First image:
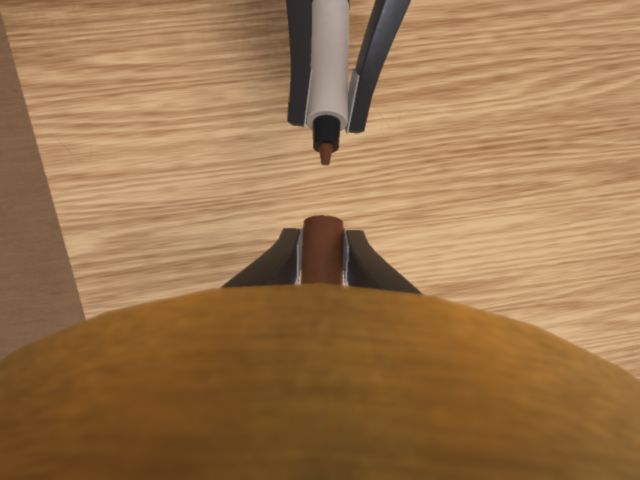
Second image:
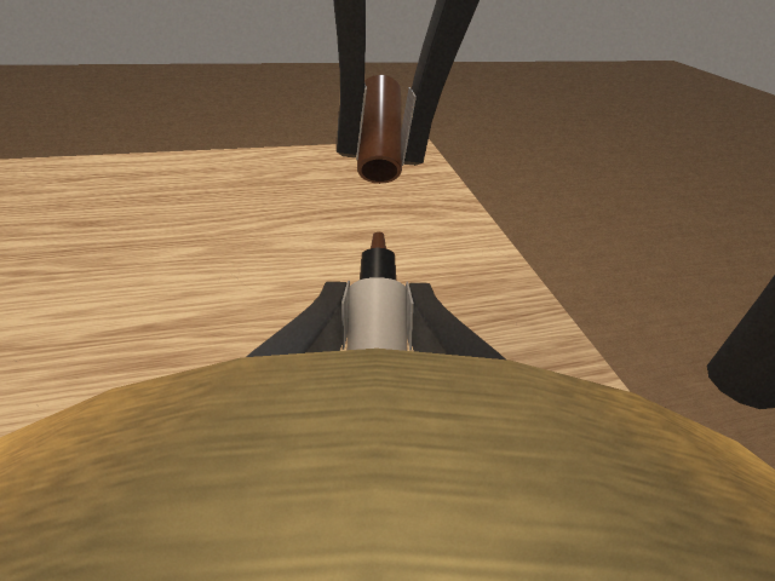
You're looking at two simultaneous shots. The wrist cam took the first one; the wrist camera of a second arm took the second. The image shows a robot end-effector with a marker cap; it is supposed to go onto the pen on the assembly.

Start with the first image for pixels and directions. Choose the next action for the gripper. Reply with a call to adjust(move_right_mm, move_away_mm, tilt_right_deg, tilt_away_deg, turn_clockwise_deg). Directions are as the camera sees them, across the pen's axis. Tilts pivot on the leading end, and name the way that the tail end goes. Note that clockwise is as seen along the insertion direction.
adjust(0.0, 0.0, 0, 0, 0)
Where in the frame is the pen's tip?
(325, 163)
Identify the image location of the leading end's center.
(323, 222)
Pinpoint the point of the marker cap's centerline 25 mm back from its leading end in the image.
(321, 279)
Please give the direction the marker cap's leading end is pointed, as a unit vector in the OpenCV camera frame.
[0.03, -0.96, 0.29]
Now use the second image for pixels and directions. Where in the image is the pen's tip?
(378, 234)
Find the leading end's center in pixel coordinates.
(379, 170)
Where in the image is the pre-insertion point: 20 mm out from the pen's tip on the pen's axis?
(379, 188)
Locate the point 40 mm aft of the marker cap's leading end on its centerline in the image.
(380, 92)
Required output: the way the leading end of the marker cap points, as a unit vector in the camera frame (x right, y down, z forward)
[0.00, 0.93, -0.37]
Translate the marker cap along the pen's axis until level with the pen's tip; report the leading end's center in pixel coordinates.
(378, 234)
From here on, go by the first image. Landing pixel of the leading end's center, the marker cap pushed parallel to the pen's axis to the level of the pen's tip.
(325, 163)
